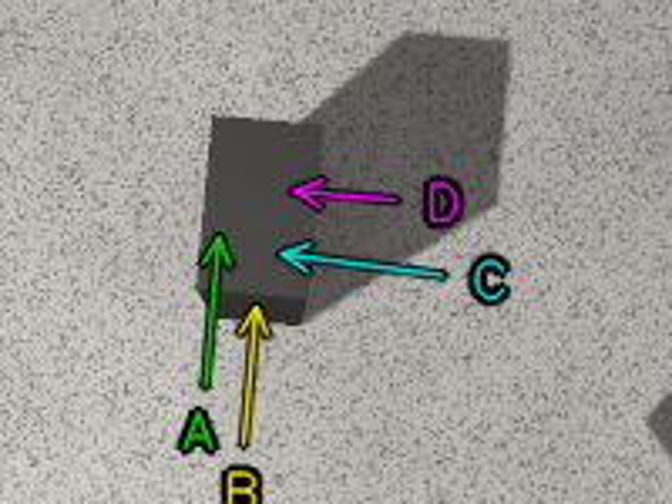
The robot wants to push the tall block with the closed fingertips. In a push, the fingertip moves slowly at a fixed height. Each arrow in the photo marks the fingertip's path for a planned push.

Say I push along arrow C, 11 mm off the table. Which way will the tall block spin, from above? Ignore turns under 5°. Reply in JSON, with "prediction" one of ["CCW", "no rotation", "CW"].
{"prediction": "no rotation"}
